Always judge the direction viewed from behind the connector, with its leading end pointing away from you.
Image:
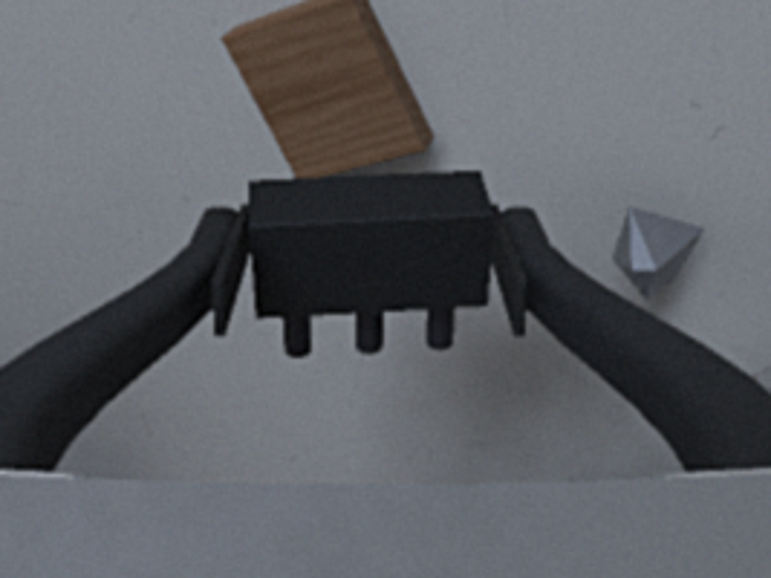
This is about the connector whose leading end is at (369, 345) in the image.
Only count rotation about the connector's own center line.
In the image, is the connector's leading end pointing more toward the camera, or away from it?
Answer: away
